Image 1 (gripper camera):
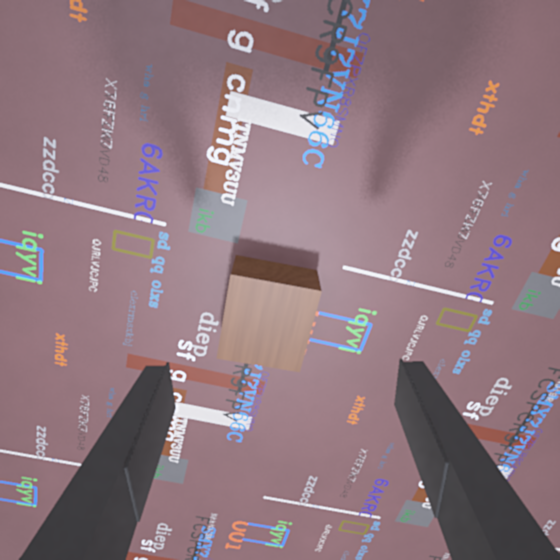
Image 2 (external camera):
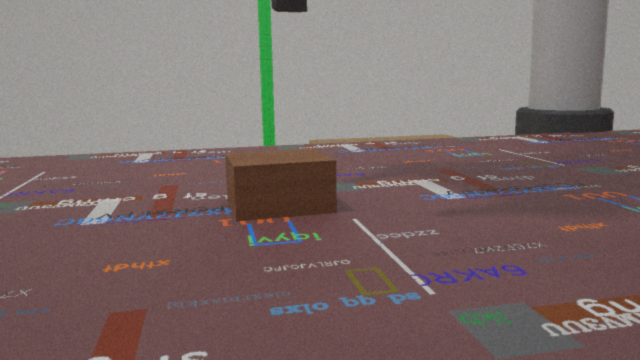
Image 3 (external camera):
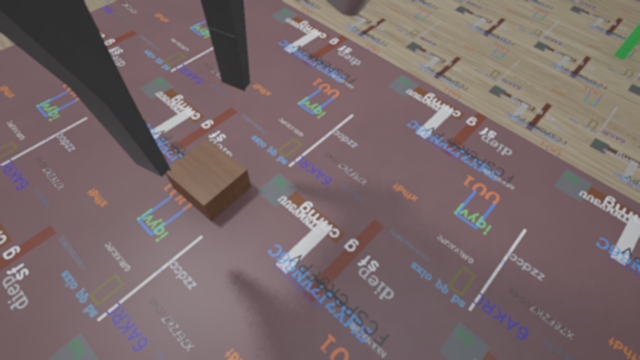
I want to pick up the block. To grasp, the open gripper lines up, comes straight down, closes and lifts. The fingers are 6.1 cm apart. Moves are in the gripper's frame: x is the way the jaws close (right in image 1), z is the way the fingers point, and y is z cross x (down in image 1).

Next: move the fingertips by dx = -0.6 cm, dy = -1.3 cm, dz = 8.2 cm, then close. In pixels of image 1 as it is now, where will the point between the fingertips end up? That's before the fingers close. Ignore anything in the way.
(268, 240)

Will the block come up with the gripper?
No

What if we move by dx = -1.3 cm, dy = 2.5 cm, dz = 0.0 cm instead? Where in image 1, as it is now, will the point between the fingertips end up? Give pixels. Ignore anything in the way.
(241, 451)

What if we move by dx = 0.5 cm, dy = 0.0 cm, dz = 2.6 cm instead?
(297, 332)

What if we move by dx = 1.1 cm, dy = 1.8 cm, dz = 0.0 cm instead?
(324, 432)

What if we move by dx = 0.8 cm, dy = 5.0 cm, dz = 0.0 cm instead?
(312, 507)
